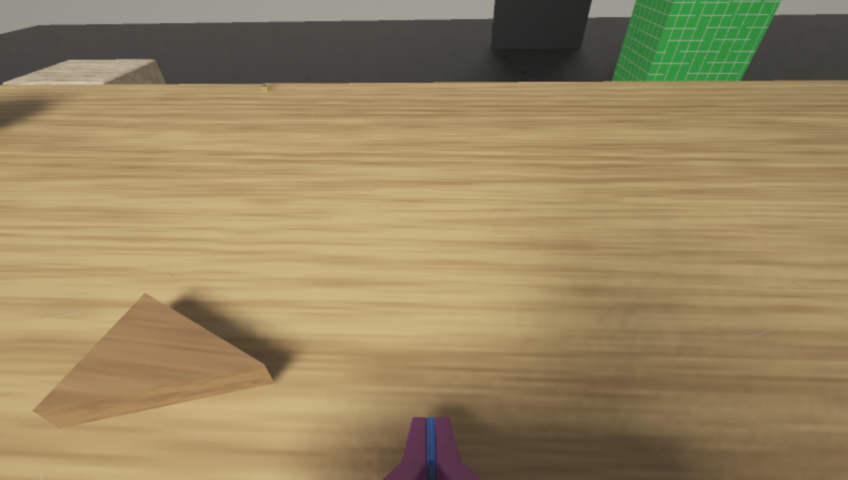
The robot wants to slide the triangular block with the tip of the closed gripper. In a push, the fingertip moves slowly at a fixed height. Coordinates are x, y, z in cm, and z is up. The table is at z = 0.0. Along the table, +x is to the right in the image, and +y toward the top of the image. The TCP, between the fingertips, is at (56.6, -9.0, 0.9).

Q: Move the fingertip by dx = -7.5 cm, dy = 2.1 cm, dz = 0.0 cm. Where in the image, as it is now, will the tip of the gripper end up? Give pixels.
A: (222, 374)

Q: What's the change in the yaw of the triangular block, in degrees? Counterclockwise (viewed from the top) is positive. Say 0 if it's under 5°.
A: 10

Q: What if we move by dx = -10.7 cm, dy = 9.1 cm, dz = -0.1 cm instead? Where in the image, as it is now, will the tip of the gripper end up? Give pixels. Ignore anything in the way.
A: (216, 248)

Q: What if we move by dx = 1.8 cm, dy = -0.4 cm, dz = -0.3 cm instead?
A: (488, 452)
